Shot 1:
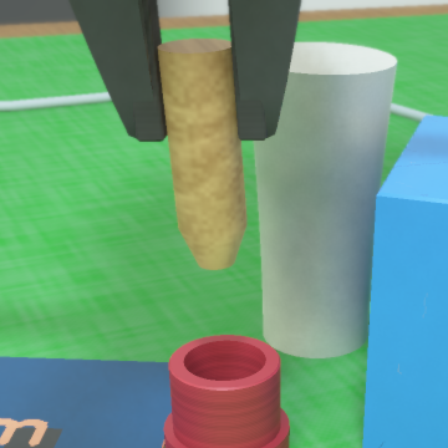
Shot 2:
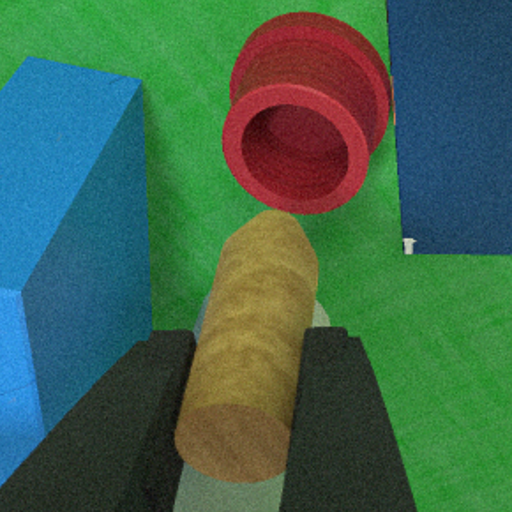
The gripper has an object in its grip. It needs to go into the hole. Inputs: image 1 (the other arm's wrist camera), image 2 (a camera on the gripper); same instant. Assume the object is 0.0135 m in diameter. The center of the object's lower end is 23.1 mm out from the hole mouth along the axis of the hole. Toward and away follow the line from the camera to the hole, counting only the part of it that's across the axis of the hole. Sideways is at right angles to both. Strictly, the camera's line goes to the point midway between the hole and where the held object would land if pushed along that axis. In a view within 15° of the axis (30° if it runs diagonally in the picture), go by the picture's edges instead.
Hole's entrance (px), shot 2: (295, 154)
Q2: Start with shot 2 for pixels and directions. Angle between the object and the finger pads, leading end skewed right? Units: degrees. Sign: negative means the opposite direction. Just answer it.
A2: 0
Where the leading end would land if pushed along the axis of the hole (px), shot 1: (220, 362)
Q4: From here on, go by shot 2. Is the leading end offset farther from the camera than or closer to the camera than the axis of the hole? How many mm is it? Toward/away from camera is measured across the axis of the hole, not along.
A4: 1.3 mm closer
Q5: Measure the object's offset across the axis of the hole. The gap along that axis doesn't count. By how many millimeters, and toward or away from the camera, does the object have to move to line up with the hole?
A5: 1.3 mm away from the camera.
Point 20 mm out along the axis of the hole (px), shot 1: (222, 274)
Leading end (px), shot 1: (216, 262)
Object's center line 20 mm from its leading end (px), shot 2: (259, 320)
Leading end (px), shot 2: (276, 230)
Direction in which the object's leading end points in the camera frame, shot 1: [0.01, 0.86, 0.50]
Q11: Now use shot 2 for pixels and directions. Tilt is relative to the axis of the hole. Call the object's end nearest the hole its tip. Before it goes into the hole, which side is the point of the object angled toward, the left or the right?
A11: It's angled toward the left.
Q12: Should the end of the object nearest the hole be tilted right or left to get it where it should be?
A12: right
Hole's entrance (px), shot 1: (225, 359)
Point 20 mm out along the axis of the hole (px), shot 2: (275, 224)
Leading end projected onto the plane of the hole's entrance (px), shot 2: (300, 148)
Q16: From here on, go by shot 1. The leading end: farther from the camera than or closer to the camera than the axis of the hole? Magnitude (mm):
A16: 0.9 mm closer
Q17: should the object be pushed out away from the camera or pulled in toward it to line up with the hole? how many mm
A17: pushed out away from the camera, 0.9 mm
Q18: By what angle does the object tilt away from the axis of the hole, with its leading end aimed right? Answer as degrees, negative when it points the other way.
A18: 3
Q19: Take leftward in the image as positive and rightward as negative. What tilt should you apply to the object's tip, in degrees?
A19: 3°
